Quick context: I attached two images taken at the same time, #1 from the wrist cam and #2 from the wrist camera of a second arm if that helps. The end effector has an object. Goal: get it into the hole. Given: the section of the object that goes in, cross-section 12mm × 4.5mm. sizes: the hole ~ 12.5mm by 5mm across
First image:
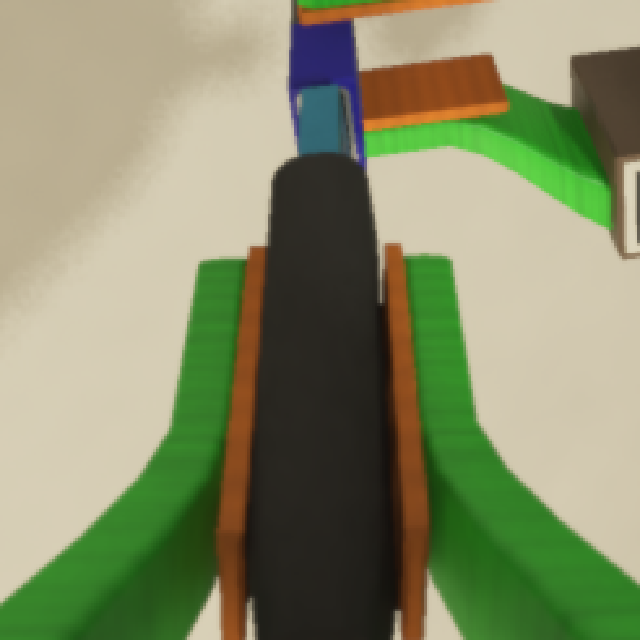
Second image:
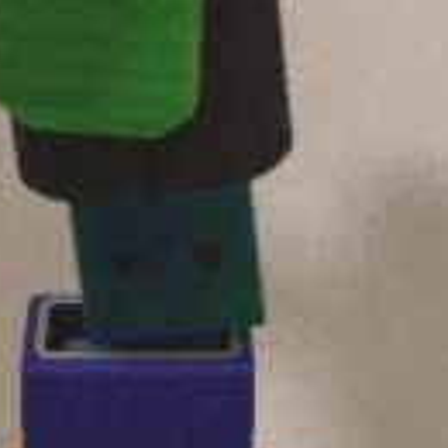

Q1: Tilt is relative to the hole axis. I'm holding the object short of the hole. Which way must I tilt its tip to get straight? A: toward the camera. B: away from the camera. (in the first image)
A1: B
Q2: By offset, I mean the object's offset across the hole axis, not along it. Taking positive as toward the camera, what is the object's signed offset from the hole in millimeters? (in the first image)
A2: +2.6 mm
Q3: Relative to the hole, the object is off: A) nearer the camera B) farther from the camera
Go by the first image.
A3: A
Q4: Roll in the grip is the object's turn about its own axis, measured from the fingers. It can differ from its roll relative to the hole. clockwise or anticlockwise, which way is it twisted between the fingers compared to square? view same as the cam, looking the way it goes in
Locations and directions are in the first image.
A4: anticlockwise
